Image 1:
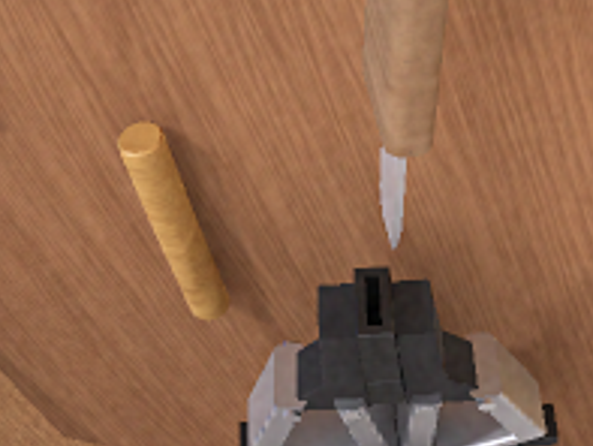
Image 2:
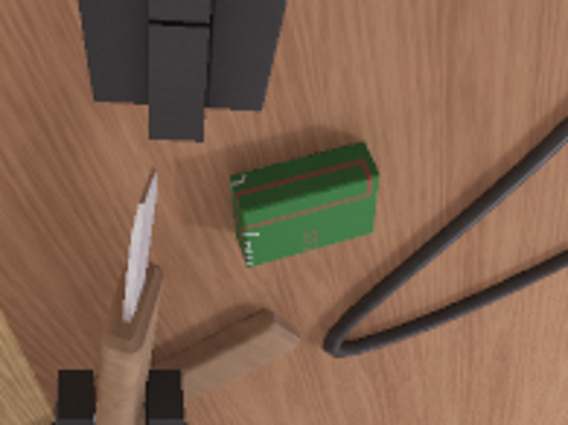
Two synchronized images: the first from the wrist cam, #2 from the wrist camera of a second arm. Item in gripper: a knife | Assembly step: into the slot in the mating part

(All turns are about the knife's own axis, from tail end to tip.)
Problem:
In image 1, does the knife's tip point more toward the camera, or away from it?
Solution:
Away

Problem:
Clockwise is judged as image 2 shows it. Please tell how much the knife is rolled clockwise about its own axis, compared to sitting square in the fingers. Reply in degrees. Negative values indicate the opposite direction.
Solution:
16.1

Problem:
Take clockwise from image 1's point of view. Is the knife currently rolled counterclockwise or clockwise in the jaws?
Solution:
Counterclockwise
